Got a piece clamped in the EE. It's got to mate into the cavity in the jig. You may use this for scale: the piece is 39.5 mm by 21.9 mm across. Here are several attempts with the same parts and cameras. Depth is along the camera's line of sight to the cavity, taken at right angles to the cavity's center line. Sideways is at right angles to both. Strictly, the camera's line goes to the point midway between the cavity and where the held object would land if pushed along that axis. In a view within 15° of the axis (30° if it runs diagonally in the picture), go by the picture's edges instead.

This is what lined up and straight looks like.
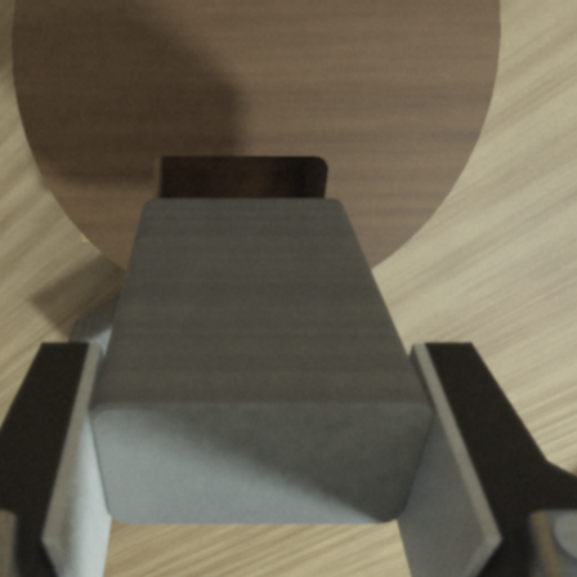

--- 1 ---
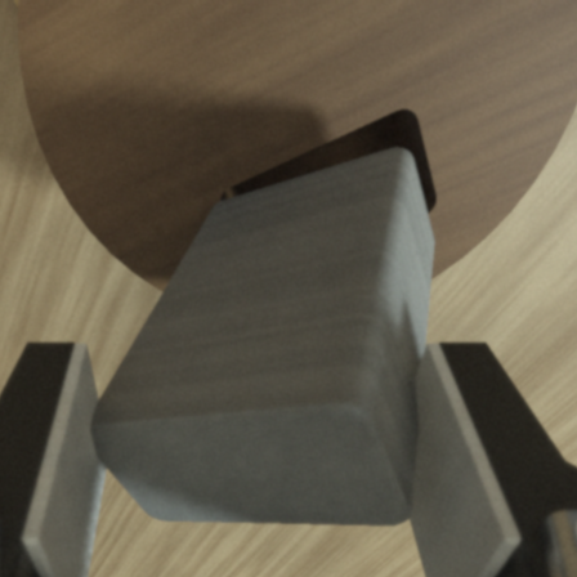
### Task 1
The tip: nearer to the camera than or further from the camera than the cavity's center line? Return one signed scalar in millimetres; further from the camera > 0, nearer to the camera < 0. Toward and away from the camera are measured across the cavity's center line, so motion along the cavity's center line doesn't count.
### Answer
0.7
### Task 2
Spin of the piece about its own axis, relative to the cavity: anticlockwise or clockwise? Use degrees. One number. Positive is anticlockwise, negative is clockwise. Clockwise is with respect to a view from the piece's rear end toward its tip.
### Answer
0
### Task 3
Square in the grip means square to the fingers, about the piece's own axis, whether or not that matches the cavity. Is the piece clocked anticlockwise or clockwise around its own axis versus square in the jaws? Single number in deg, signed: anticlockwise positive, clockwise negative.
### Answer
27
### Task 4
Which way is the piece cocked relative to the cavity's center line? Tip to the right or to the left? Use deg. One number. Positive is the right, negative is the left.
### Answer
19
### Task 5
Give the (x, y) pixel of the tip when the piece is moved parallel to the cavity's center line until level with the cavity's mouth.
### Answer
(314, 211)

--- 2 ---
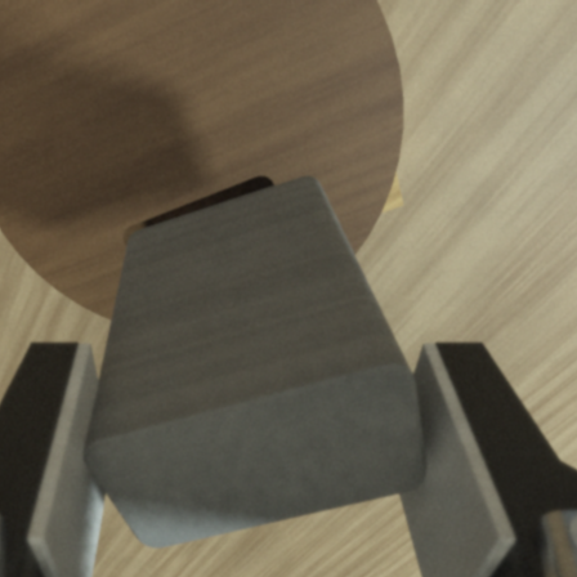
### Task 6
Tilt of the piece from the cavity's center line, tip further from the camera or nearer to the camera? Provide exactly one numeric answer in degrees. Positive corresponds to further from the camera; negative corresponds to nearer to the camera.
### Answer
0
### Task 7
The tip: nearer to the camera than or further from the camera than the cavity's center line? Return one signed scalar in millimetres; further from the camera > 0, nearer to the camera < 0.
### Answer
-10.7
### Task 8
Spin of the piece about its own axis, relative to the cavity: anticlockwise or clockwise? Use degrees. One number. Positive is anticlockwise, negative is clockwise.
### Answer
-4
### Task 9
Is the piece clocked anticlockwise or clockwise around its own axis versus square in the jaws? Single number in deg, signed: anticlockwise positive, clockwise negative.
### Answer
18
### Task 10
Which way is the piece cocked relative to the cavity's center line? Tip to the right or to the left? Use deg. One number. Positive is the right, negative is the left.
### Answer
-2
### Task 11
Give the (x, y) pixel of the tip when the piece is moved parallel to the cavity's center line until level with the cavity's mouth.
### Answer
(231, 200)

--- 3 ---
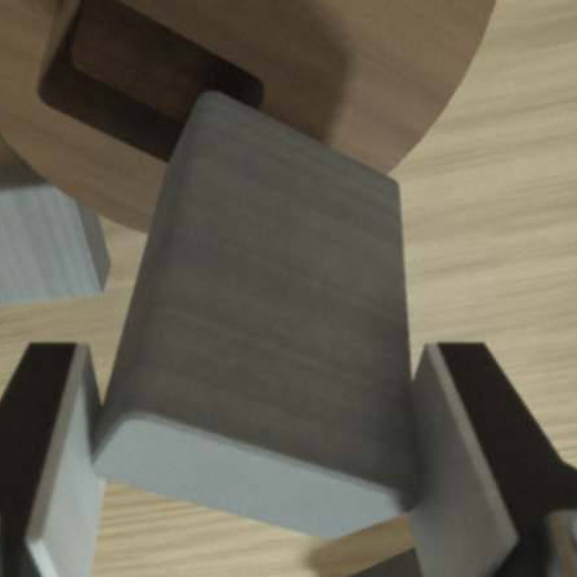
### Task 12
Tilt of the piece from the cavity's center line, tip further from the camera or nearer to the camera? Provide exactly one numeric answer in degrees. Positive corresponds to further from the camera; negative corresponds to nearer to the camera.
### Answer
-19
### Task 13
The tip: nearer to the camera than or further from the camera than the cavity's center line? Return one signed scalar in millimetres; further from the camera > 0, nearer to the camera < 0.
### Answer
11.4
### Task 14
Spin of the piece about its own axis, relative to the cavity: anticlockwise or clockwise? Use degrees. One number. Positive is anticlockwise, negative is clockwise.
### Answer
1
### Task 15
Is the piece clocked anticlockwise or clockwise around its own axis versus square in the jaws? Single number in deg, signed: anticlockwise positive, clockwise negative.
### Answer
-24
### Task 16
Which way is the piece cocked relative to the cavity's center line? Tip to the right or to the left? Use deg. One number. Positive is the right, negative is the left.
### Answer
7
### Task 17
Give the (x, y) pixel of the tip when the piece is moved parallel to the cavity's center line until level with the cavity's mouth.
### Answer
(273, 154)

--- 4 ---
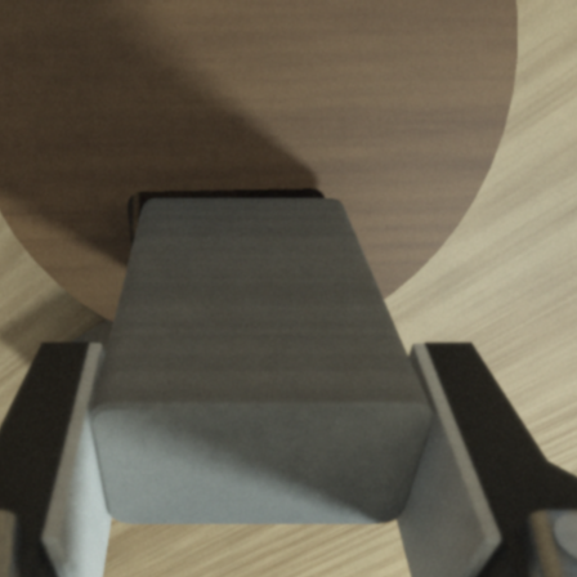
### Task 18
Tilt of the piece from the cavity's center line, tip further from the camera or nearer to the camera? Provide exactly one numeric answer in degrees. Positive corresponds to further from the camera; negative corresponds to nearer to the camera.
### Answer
0
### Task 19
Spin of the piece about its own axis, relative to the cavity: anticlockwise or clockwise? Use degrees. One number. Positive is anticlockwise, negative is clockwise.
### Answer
0
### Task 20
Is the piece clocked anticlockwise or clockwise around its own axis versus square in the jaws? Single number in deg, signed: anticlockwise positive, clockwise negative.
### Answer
0
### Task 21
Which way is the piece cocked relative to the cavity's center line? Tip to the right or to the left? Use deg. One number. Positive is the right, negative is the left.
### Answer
3
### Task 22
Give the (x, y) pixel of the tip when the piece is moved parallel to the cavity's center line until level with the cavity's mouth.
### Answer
(240, 239)

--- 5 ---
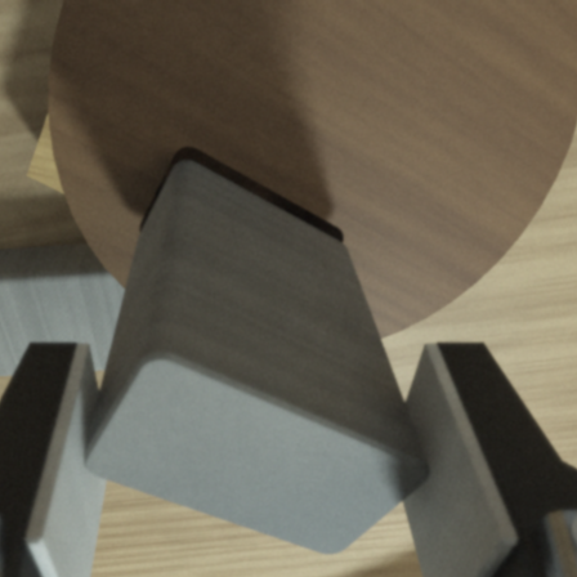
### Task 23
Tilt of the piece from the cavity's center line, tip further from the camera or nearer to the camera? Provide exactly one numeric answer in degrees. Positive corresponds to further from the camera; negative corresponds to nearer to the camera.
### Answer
0
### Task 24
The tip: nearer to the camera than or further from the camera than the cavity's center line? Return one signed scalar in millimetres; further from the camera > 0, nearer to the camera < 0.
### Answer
0.0
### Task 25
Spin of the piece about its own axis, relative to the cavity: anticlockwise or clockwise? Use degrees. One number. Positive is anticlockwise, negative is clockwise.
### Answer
0
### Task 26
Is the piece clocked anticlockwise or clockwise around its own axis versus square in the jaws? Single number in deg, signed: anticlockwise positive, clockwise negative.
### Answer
-29
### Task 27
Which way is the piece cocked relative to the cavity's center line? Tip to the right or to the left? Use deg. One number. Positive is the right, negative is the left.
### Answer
0
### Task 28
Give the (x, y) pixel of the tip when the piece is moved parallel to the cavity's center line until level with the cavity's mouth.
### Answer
(242, 234)

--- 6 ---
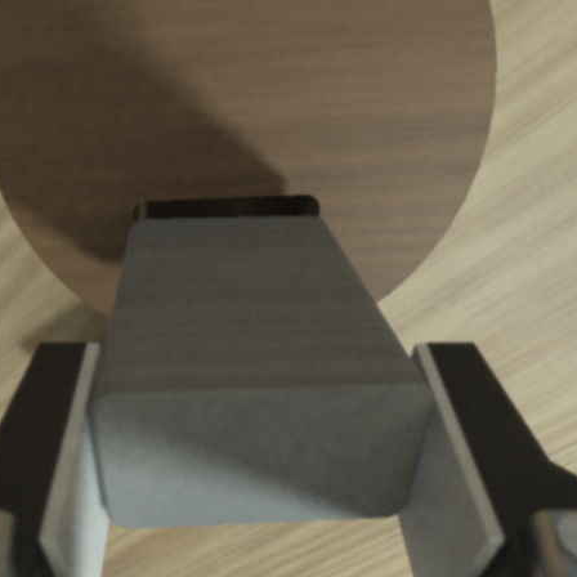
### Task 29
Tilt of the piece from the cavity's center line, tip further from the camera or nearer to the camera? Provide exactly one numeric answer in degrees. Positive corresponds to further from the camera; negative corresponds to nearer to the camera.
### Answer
3
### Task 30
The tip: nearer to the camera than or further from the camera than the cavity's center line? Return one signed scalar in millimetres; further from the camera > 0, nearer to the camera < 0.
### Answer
0.1
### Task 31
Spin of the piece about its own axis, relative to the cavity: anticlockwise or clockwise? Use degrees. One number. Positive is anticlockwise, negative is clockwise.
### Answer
-2
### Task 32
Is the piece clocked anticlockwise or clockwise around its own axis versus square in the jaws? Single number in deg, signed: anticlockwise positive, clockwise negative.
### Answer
0
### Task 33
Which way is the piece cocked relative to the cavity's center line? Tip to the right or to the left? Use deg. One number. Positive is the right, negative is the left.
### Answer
-2
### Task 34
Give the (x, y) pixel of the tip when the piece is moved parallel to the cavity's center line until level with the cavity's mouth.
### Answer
(227, 247)

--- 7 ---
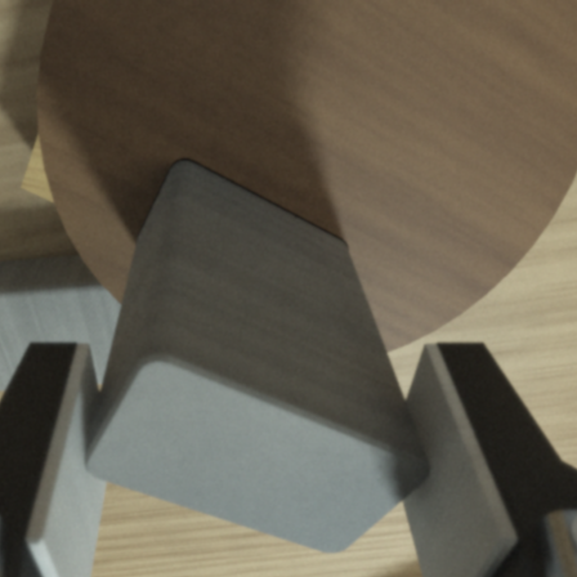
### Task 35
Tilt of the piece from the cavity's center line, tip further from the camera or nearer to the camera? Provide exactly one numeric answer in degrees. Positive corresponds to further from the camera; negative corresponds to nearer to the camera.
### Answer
0
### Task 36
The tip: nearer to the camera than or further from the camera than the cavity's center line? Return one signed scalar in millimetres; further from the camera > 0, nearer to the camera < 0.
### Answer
-0.1
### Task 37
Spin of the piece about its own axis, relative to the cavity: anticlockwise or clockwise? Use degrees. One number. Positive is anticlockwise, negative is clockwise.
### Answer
0
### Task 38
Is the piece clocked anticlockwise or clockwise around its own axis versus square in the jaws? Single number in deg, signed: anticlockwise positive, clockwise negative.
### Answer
-28
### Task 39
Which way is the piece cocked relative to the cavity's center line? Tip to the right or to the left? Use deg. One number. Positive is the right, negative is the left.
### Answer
0
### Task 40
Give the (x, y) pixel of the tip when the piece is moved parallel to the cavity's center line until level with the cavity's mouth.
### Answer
(242, 247)
